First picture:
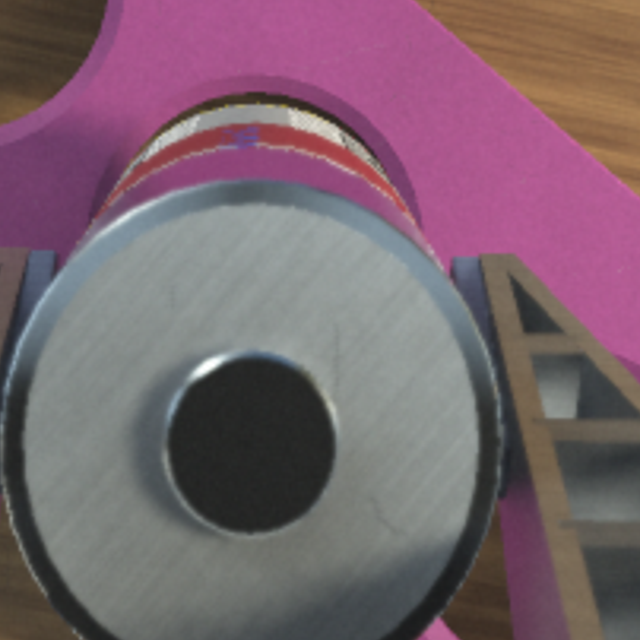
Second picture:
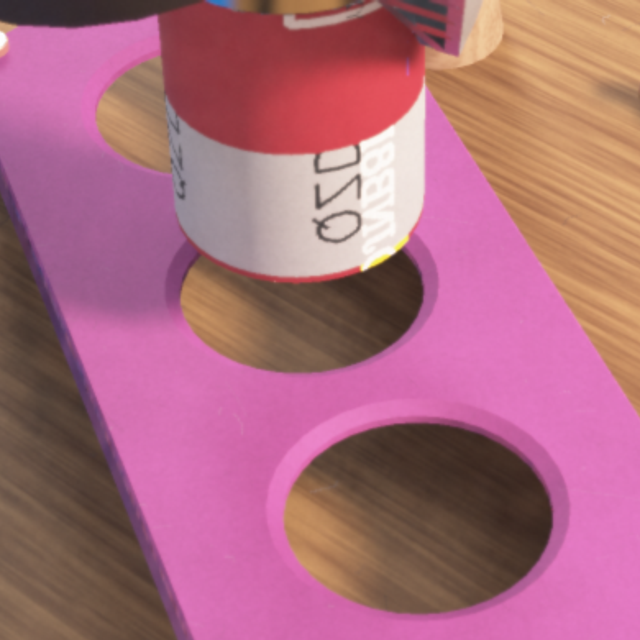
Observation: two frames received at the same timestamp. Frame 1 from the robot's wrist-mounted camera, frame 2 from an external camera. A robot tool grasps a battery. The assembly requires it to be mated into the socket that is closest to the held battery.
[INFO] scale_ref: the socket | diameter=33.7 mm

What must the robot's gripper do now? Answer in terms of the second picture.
It's lined up and straight, so guide it straight in.
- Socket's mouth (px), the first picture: [254, 247]
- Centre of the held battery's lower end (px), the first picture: [254, 267]
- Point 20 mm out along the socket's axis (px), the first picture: [254, 281]
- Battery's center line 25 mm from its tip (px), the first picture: [253, 320]
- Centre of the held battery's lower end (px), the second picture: [299, 202]
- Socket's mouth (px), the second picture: [301, 282]
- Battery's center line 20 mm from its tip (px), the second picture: [294, 79]
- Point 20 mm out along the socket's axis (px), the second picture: [296, 167]
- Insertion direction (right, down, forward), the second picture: [0.02, 0.70, 0.71]
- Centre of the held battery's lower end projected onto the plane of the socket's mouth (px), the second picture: [302, 281]
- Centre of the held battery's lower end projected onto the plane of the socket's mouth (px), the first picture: [255, 244]
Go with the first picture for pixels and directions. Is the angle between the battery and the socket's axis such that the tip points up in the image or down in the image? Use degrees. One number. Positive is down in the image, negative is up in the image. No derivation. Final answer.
0
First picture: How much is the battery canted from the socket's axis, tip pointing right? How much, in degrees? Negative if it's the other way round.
0
